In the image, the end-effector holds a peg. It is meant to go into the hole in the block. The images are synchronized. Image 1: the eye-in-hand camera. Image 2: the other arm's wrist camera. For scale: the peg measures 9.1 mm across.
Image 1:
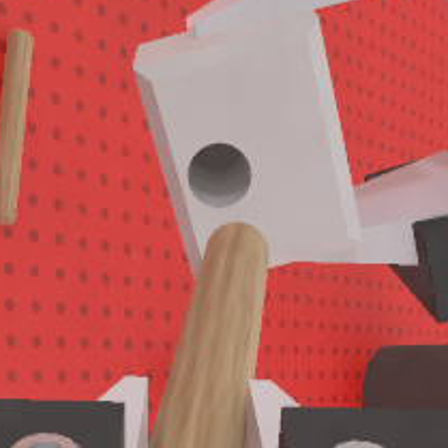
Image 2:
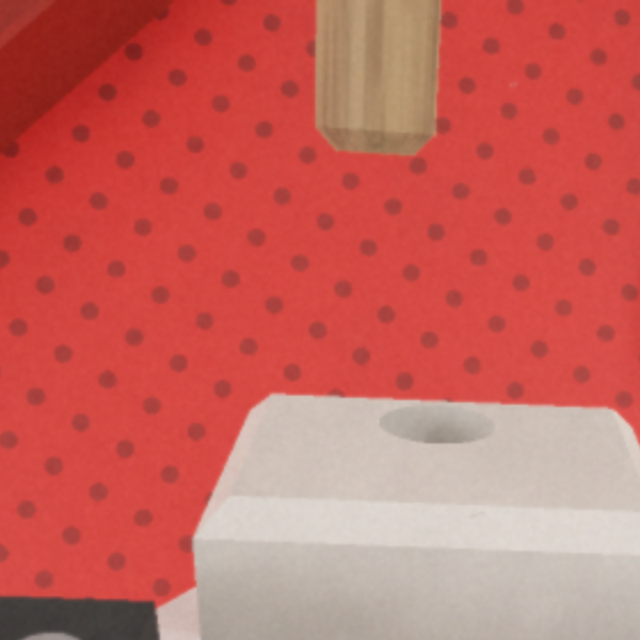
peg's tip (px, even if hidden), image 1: [238, 249]
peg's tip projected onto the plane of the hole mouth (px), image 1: [232, 208]
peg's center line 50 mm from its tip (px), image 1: [206, 405]
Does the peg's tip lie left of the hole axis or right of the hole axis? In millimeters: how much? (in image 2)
left, 5.6 mm
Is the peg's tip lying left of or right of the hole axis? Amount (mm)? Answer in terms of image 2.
left, 5.6 mm
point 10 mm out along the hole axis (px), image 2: [441, 306]
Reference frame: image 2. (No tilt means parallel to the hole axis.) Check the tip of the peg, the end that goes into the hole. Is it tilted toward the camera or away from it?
Toward the camera
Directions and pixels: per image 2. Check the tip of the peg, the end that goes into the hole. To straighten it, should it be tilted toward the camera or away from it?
Away from it
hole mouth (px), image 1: [219, 175]
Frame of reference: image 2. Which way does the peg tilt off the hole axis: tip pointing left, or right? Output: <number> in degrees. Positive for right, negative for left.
-1
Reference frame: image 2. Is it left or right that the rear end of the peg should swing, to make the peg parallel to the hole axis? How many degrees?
left, 1°
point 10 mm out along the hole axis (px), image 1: [221, 192]
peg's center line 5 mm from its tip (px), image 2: [376, 79]
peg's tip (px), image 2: [374, 152]
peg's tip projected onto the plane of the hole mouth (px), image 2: [372, 423]
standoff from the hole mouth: 21.4 mm
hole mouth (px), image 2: [437, 423]
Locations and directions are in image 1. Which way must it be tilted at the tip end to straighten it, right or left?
left
